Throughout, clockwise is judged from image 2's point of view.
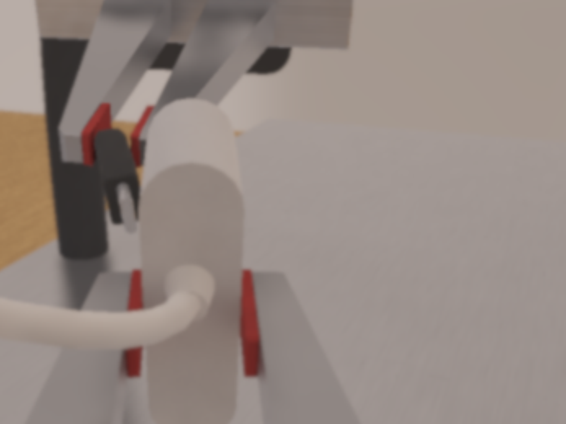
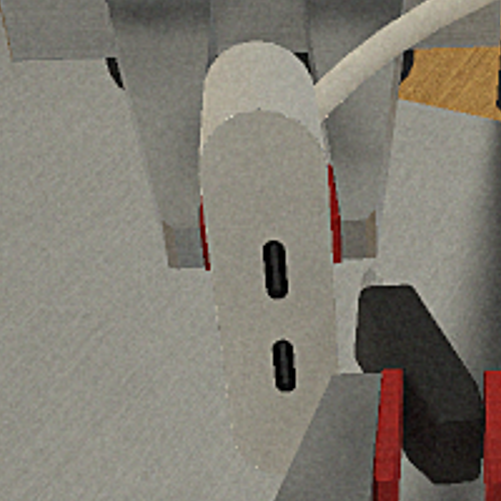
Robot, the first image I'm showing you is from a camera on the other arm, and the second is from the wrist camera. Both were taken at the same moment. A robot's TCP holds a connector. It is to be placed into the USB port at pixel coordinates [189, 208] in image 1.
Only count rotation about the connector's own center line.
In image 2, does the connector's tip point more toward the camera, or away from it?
Away
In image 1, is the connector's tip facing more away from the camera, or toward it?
Toward
